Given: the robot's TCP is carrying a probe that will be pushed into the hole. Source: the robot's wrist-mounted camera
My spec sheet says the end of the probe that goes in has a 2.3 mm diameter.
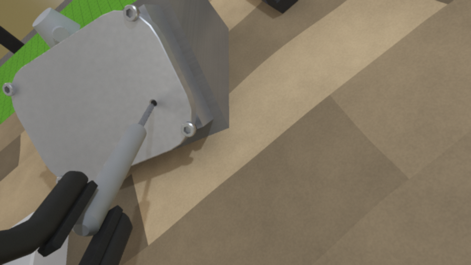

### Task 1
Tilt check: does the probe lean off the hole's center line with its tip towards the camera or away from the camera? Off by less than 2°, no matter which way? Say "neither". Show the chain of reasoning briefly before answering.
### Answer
Tip at [152, 103]
50 mm back along its center line: [115, 169]
If it were straight, that would be at [61, 145]
The difference has a component of 28.7 px towards the camera
At about 2.73 px/mm, that's 28.7 / 2.73 = 10.5 mm
Its tail end leans asin(10.5 / 50) = 12° that way, so its tip points away from the camera
So: Away

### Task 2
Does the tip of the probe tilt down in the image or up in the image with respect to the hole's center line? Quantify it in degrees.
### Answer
14° up

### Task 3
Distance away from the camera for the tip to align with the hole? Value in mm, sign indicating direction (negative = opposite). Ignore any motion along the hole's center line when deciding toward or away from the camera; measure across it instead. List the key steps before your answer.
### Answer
Tip at [152, 103], hole at [153, 103]
Gap along the axis ≈ 0.5 mm
Pushed straight in, it lands at [153, 103]
Its miss has a component of 0.5 px towards the camera
Scale that way ≈ 2.09 px/mm
Offset = 0.5 / 2.09 = 0.2 mm
So: +0.2

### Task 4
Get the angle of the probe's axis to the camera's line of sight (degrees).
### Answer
25

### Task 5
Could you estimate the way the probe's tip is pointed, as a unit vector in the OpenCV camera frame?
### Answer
[0.00, -0.44, 0.90]

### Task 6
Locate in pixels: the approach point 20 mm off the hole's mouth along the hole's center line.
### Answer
[124, 116]
